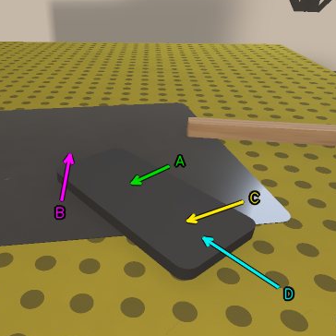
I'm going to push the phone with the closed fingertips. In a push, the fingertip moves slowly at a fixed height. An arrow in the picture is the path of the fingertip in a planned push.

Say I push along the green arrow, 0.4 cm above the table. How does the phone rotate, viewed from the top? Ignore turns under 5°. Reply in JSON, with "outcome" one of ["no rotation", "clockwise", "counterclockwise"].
{"outcome": "counterclockwise"}
